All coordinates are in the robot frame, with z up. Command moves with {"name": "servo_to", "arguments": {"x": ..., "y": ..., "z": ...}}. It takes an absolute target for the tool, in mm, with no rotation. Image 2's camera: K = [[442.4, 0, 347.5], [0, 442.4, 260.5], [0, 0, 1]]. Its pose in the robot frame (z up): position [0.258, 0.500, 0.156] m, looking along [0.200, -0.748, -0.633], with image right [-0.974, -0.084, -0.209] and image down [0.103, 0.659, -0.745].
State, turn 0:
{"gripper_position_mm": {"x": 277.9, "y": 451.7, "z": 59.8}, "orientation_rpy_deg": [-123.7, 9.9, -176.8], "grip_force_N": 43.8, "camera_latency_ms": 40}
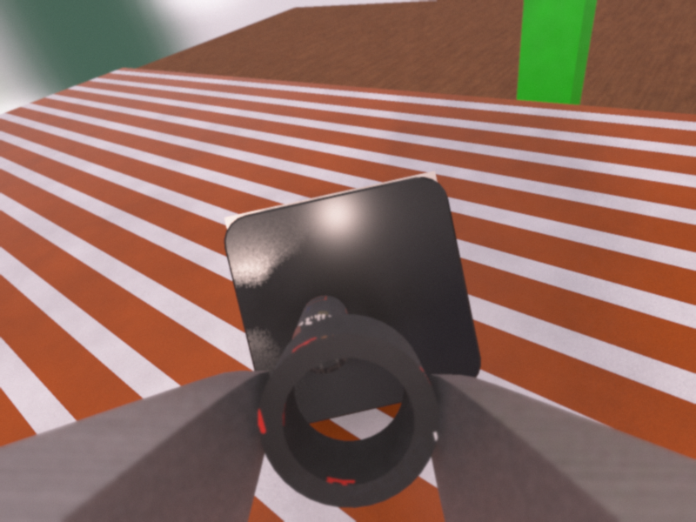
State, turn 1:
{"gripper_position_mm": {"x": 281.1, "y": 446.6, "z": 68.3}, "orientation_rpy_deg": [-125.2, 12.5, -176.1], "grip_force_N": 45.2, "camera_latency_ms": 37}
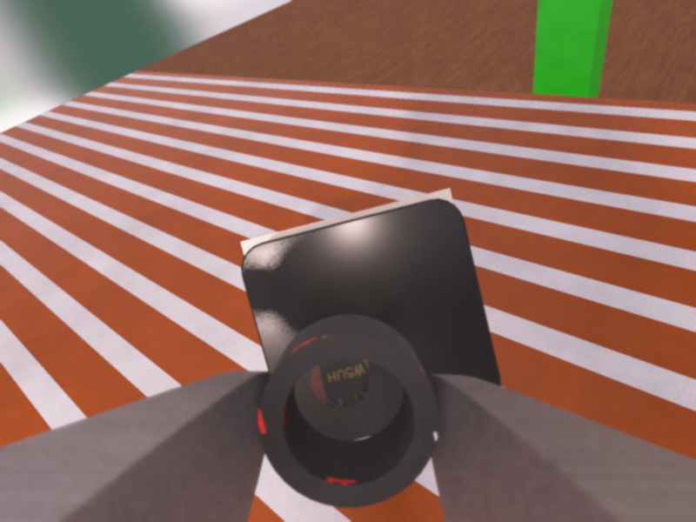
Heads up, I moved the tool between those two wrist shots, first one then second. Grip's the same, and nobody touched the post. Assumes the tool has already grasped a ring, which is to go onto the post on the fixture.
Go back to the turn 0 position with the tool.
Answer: {"name": "servo_to", "arguments": {"x": 277.9, "y": 451.7, "z": 59.8}}

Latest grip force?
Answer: 45.2 N
